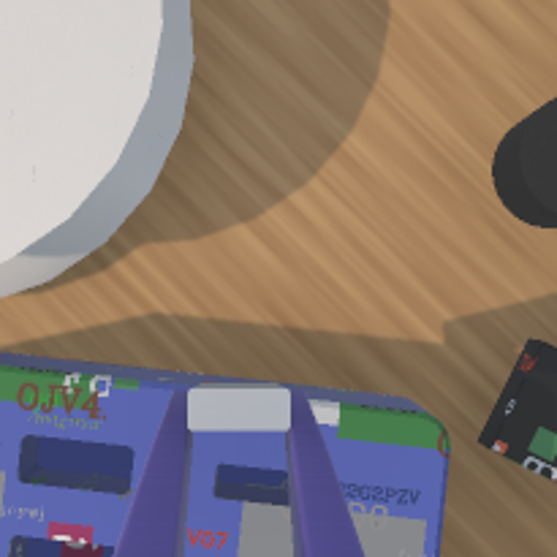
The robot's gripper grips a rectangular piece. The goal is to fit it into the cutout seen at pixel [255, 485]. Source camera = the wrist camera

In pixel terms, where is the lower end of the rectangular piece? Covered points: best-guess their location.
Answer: (239, 401)

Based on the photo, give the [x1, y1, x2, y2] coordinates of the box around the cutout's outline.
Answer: [212, 463, 298, 507]

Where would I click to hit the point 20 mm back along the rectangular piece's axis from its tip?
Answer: (239, 405)

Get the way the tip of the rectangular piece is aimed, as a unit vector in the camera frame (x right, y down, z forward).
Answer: [0.00, 0.09, 1.00]

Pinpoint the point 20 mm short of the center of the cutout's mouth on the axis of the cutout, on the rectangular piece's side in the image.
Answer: (253, 506)

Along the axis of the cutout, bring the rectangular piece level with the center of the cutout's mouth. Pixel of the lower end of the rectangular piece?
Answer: (240, 397)

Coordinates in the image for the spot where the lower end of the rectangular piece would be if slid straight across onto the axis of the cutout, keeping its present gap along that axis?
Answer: (254, 492)

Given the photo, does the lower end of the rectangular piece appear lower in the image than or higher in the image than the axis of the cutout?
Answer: higher

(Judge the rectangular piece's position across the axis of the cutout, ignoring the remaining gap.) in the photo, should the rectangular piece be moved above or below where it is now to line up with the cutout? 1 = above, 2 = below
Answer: 2

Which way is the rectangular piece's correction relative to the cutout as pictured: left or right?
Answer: Right

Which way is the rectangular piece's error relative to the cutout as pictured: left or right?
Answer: Left

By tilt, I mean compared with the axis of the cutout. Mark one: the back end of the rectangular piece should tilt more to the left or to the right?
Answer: left

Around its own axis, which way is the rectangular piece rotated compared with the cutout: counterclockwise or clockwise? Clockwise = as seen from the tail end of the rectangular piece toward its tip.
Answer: counterclockwise

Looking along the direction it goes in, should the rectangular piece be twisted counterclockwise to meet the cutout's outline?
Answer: No.

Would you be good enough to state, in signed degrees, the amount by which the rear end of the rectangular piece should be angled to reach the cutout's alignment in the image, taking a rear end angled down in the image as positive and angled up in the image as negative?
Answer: +3.6°

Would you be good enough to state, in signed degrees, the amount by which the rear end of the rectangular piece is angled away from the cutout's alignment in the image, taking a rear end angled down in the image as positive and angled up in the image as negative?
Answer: -3.6°
